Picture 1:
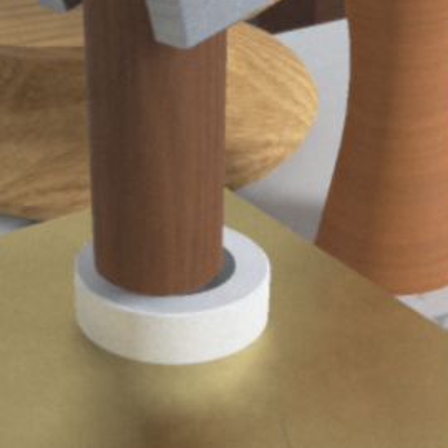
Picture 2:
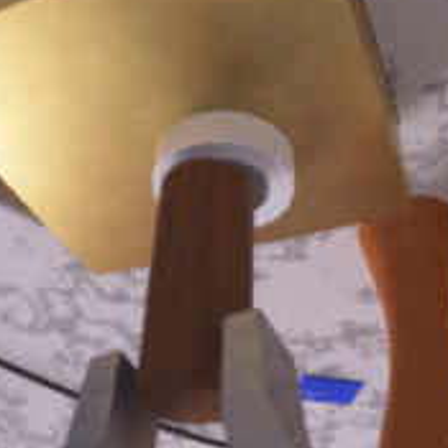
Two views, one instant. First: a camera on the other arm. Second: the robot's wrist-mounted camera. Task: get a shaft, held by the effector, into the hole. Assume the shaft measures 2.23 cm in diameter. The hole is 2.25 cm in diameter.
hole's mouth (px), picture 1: (172, 263)
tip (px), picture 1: (158, 268)
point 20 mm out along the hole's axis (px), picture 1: (173, 158)
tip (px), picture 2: (208, 184)
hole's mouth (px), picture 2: (223, 190)
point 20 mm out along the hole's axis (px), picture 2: (219, 257)
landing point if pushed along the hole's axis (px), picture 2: (208, 180)
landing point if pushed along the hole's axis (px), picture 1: (158, 275)
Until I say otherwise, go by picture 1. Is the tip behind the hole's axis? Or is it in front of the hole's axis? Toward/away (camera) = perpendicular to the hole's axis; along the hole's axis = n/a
in front
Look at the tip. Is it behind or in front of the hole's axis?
in front
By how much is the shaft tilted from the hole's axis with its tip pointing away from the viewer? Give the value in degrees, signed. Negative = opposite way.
0
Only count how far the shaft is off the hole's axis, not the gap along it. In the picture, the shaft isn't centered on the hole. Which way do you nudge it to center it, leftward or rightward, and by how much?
Rightward, 2.4 mm
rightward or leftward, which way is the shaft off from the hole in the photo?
leftward
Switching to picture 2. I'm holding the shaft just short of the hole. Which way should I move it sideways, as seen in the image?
Right.
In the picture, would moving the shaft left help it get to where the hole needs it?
No
